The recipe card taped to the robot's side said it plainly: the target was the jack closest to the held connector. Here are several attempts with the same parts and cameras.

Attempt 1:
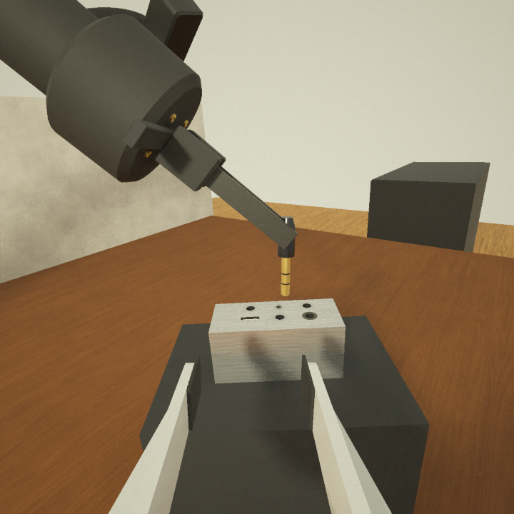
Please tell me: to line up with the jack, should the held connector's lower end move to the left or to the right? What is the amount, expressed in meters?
Left, 0.004 m

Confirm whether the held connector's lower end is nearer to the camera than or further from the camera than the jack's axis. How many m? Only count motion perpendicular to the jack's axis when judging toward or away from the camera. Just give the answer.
Nearer, 0.001 m

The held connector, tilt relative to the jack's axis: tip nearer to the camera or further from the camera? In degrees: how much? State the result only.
Nearer, 4 deg

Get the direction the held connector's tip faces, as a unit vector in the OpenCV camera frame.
[0.00, 0.95, 0.30]

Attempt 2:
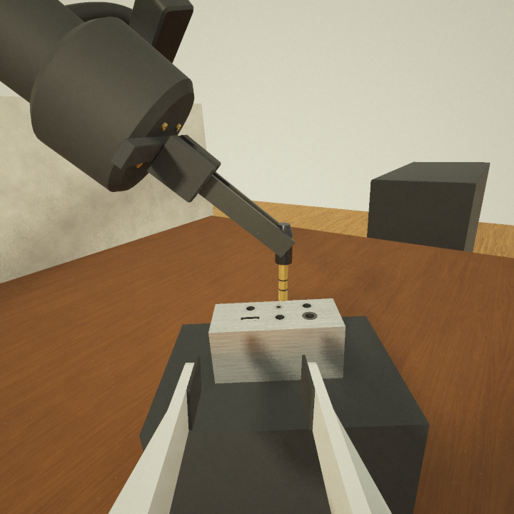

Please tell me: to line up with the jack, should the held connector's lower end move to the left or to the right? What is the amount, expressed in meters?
Left, 0.003 m

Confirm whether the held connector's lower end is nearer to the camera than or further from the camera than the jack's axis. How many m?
Nearer, 0.003 m

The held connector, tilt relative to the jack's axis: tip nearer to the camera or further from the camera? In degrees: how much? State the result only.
0 deg

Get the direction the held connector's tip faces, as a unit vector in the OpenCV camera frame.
[0.01, 0.93, 0.36]

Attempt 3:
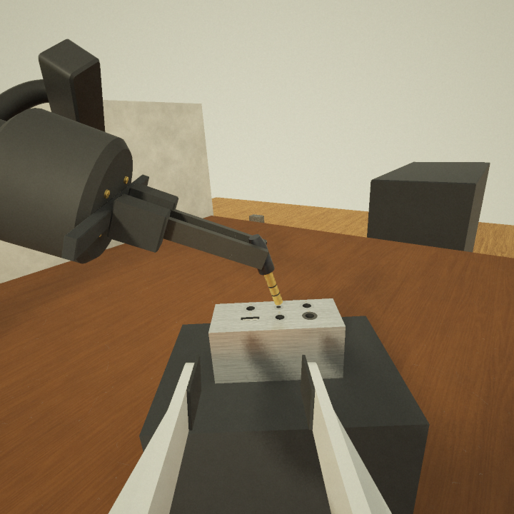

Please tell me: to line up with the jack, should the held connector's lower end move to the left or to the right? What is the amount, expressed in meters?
0.000 m

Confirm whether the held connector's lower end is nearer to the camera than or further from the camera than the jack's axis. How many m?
Further, 0.002 m

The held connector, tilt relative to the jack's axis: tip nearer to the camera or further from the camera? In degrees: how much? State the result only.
Further, 7 deg

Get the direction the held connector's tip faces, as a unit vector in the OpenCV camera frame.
[0.32, 0.84, 0.43]

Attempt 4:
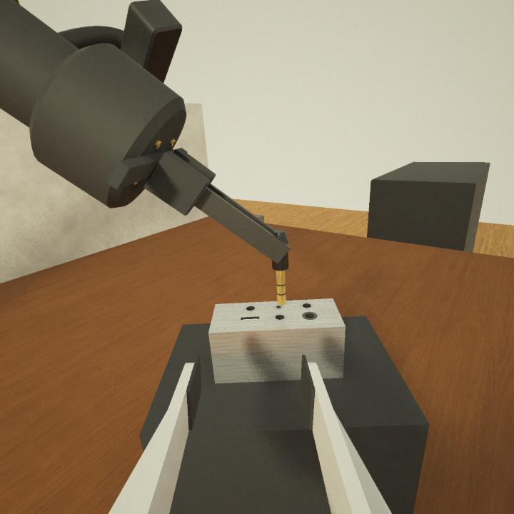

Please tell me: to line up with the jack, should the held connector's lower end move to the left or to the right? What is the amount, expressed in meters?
Left, 0.002 m

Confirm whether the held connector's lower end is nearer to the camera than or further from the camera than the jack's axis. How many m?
Further, 0.002 m

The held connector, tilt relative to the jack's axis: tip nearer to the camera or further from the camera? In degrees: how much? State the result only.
Further, 1 deg

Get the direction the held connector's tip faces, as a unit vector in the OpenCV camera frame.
[0.06, 0.92, 0.38]
